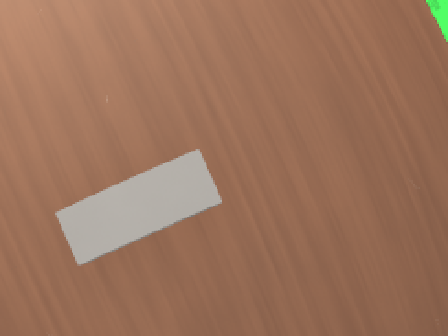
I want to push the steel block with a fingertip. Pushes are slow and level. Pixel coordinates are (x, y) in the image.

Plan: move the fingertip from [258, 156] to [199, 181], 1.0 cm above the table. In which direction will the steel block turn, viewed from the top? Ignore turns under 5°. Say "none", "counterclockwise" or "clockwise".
none

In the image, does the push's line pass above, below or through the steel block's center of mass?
Through it

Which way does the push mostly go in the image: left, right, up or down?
left
